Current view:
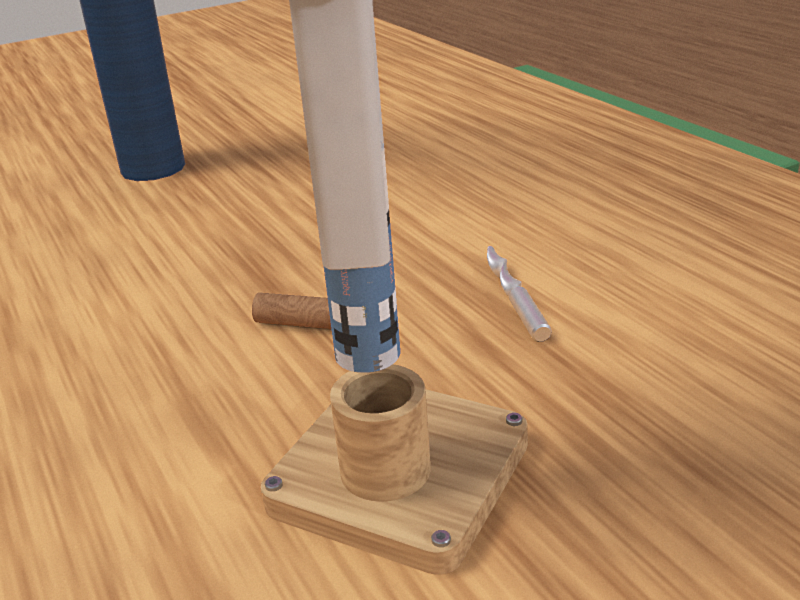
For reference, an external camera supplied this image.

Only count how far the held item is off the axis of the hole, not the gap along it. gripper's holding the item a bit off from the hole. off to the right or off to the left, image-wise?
to the left
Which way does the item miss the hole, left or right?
left
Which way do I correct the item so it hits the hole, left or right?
right
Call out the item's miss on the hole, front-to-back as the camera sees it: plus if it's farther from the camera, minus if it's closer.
+3.5 mm
